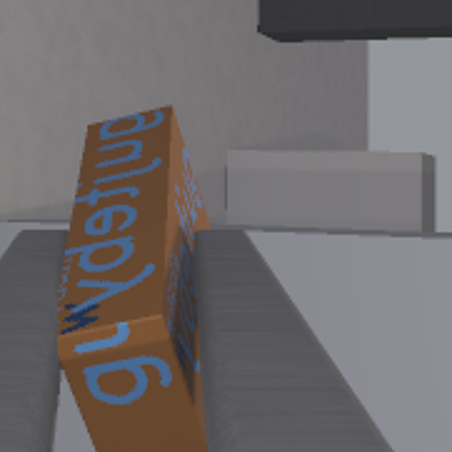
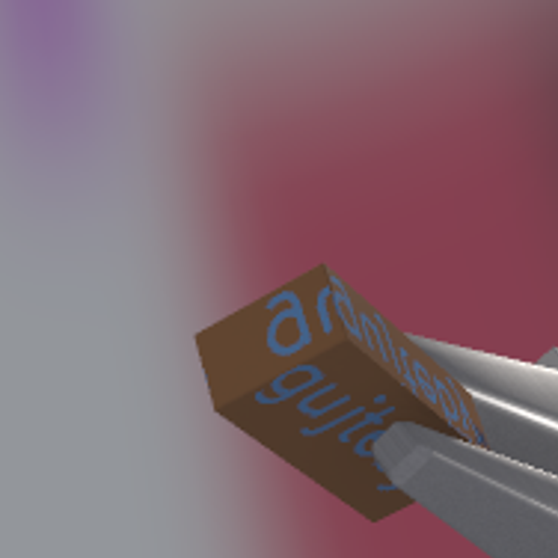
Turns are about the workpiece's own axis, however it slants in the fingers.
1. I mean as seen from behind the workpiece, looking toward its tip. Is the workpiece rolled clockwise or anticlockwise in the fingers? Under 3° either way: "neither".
Anticlockwise
